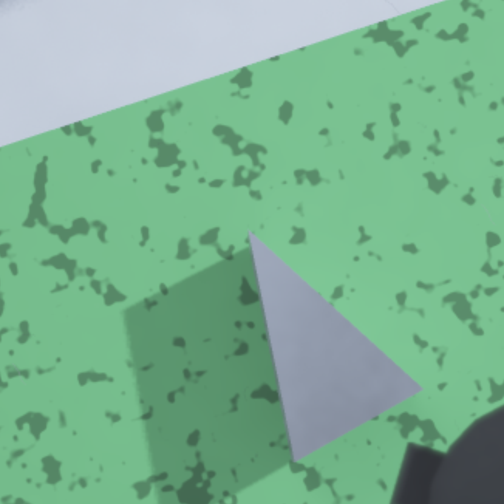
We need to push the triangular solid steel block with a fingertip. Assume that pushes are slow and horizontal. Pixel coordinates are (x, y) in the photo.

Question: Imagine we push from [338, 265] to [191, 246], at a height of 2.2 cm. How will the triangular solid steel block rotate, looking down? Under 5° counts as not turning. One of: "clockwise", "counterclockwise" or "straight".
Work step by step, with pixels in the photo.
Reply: In the photo, it goes mostly left.
The center of mass is at [319, 362].
The push's line passes above the center of mass.
Pushing left, above the center of mass, turns it counterclockwise.
Answer: counterclockwise
